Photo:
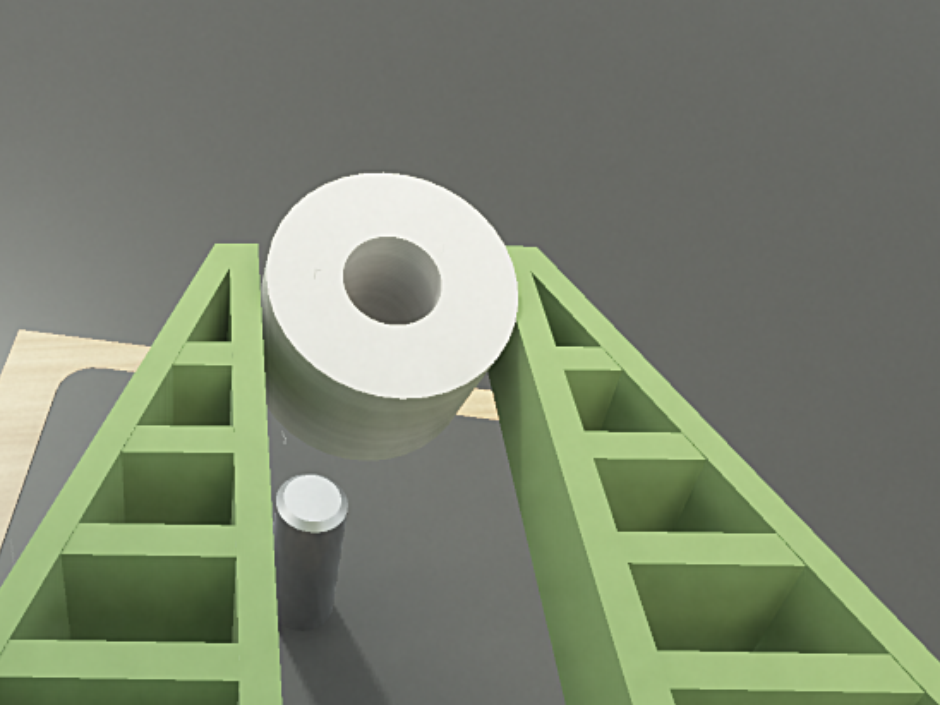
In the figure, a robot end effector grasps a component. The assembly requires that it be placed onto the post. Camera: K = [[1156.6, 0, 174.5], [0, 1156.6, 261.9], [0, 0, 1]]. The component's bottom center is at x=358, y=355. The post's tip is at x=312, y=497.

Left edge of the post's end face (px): x=284, y=493
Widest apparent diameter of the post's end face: 58 px
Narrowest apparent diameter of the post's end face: 46 px
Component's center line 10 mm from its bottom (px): x=375, y=316
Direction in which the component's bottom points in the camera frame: [-0.04, 0.46, 0.89]
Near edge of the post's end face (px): x=309, y=521
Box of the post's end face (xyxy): [283, 475, 341, 521]
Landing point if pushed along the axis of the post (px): x=337, y=497
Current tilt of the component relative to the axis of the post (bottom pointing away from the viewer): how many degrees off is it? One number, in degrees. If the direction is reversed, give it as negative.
20
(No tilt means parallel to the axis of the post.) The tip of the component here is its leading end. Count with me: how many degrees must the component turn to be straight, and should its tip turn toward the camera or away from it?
20 degrees, toward the camera.
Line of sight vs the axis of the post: 38°
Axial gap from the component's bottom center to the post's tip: 24.8 mm
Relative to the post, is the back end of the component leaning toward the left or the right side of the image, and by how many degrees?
Toward the right side, 6 degrees
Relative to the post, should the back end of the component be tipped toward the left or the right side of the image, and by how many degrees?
Toward the left side, 6 degrees
